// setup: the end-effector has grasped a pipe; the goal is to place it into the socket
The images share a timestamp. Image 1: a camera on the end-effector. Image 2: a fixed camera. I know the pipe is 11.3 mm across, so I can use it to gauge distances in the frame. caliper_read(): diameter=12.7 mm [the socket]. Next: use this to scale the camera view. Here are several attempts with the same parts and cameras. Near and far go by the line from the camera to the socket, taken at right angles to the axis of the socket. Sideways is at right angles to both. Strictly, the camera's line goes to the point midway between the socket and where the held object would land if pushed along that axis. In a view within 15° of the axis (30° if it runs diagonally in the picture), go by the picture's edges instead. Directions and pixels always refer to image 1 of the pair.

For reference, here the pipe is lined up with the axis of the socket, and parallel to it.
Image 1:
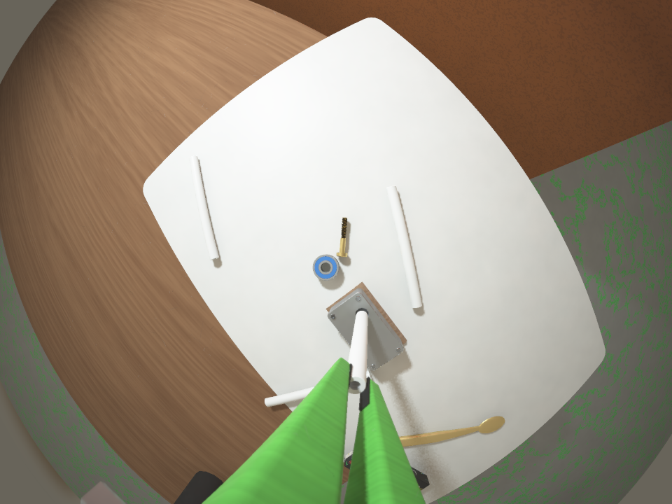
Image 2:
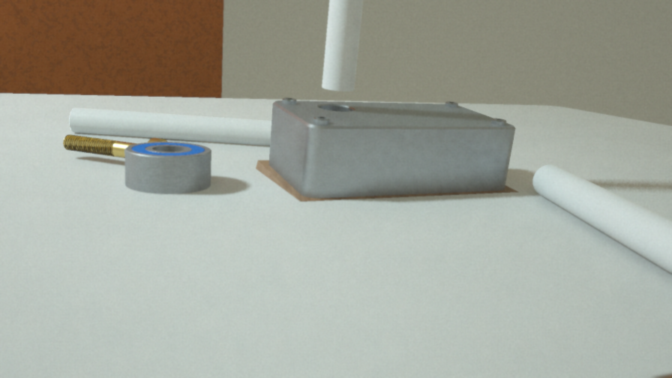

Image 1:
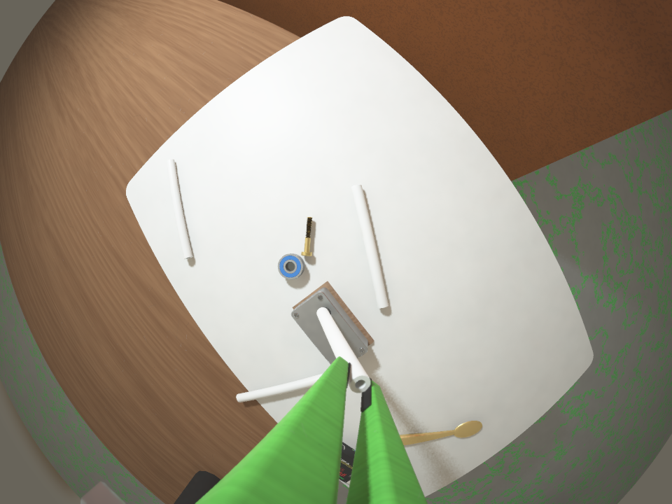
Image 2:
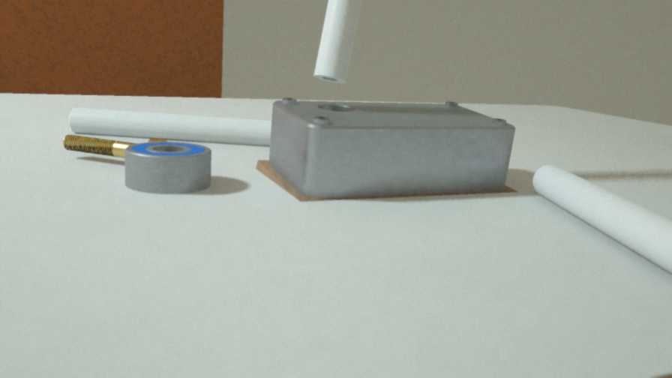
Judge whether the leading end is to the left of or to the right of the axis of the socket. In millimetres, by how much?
left, 2 mm
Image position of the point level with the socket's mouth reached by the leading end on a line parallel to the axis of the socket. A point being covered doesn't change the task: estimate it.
(324, 310)
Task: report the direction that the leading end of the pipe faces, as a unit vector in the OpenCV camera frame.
[-0.19, -0.07, 0.98]
